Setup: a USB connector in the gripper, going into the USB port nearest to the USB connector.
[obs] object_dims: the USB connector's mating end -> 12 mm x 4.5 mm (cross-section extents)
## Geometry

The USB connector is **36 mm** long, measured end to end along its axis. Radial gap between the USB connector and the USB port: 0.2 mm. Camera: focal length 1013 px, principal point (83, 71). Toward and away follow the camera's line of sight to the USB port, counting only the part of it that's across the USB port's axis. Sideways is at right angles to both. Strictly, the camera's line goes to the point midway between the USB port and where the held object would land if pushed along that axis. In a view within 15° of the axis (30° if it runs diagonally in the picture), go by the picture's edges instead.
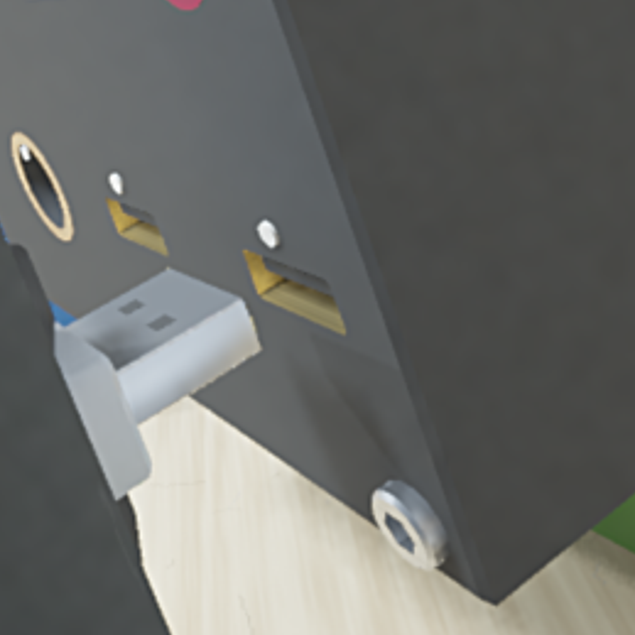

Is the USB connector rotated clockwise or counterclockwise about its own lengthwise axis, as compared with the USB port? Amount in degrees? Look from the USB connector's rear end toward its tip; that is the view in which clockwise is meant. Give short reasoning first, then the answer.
Across its tip, its midline runs from (205, 280) to (224, 330)
Matched to the USB port, that would run from (205, 280) to (223, 329)
So it's rolled about 2° counterclockwise
Answer: Counterclockwise, 2°
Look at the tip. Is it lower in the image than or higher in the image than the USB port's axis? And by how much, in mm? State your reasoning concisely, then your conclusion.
Tip at (214, 305), USB port at (291, 289)
Gap along the axis ≈ 6.7 mm
Pushed straight in, it lands at (279, 266)
Its miss has a component of 25.8 px up in the image
Scale that way ≈ 12.61 px/mm
Offset = 25.8 / 12.61 = 2.0 mm
Answer: Higher, 2.0 mm
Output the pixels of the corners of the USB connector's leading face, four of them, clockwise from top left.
(170, 266), (244, 296), (264, 349), (188, 313)
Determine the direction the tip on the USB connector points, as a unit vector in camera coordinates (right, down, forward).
[0.85, -0.40, 0.35]
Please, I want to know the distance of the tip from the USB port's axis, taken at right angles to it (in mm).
2.1 mm
